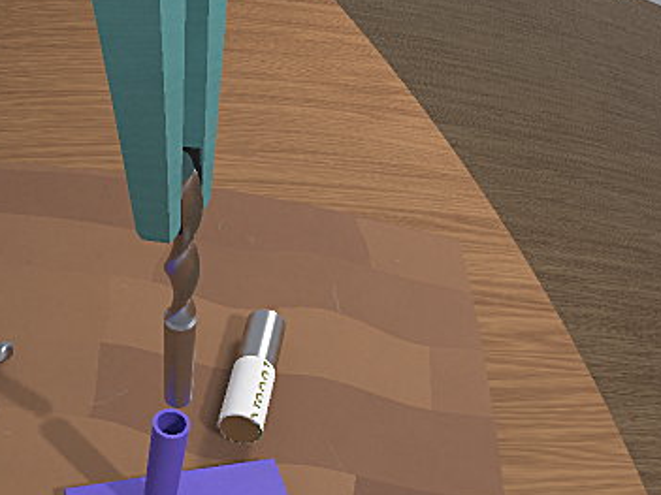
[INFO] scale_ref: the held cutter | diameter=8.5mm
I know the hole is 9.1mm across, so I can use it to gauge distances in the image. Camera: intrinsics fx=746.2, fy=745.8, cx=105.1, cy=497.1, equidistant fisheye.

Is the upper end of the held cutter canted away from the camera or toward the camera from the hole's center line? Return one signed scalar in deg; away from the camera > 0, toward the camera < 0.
-12

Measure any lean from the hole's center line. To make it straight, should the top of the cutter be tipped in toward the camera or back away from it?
It should be tipped 12 degrees back away from the camera.

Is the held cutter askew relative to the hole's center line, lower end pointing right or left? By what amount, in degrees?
Right, 3°
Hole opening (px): (171, 423)
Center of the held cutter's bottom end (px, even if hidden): (177, 397)
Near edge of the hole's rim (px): (169, 434)
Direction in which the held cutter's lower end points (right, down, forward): [0.07, 0.36, 0.93]
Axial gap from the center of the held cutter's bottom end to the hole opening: 9.6 mm
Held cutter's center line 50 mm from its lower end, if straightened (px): (197, 269)
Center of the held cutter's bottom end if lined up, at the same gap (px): (174, 403)
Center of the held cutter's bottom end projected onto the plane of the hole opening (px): (174, 416)
